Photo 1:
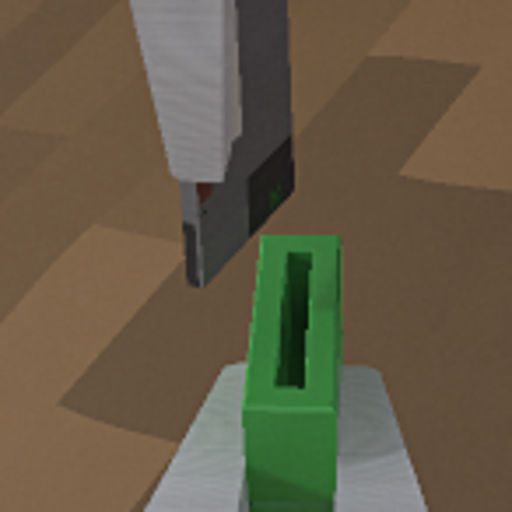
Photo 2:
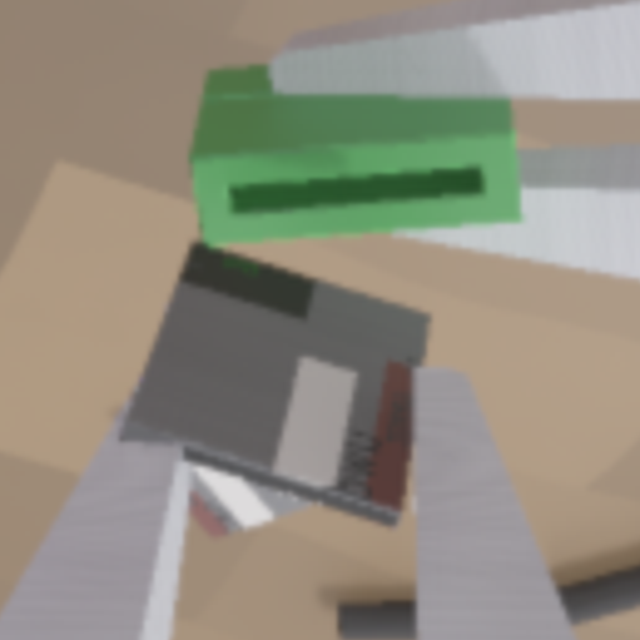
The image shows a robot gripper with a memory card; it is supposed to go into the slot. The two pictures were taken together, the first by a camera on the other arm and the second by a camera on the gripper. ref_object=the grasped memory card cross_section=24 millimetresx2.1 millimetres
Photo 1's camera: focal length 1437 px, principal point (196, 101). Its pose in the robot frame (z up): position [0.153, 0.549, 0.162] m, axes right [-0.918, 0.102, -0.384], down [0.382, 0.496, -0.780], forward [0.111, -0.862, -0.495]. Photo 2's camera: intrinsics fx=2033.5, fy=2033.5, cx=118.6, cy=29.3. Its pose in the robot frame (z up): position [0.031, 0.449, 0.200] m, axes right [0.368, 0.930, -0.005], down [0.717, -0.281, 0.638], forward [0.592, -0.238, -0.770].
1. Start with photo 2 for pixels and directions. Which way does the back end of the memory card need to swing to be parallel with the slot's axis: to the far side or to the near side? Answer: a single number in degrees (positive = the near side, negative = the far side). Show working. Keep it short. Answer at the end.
Leading end at (308, 284)
30 mm back along its center line: (263, 462)
If it were straight, that would be at (295, 459)
The difference has a component of 6.2 px to the far side
At about 10.17 px/mm, that's 6.2 / 10.17 = 0.6 mm
Its back end leans asin(0.6 / 30) = 1° that way, so its leading end points to the near side
Answer: 1
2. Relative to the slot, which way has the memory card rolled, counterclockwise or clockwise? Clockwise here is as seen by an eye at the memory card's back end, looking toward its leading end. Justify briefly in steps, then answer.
Across its leading end, its midline runs from (190, 247) to (428, 322)
Matched to the slot, that would run from (187, 287) to (433, 281)
So it's rolled about 22° clockwise
Answer: Clockwise
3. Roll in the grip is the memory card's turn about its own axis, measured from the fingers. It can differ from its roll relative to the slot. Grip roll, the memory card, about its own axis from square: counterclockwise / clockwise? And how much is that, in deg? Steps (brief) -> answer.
Across its leading end, its midline runs from (190, 247) to (428, 322)
Square in the fingers, that would run from (186, 278) to (433, 290)
So it's rolled about 17° clockwise
Answer: 17° clockwise
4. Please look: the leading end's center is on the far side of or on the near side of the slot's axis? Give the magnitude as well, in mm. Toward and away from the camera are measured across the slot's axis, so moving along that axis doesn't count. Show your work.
Photo 2: leading end at (308, 284), slot at (355, 191)
Photo 1: leading end at (243, 236), slot at (295, 313)
Let g be the gap along the axis, d the offset away from photo 2's camera, and s the offset to the right in photo 2
s ≈ -4.0 mm
In photo 2 it looks 9.2 mm out along the axis: 0.44 g + 0.9 d + 0.02 s = 9.2
In photo 1 it looks 9.1 mm out along the axis: 0.78 g + 0.14 d - 0.61 s = 9.1
Solving: g = 7.3 mm, d = 6.7 mm
Answer: 6.7 mm to the far side
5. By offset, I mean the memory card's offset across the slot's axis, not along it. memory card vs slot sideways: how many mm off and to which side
4.0 mm, left
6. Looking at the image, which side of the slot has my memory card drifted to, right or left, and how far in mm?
Left, 4.0 mm
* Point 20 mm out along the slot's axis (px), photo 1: (289, 169)
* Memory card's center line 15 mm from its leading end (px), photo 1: (237, 121)
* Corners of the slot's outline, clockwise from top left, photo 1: (287, 249), (312, 249), (304, 386), (275, 386)
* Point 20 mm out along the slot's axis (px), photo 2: (351, 290)
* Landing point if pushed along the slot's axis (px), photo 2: (311, 248)
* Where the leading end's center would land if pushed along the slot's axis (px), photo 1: (246, 286)
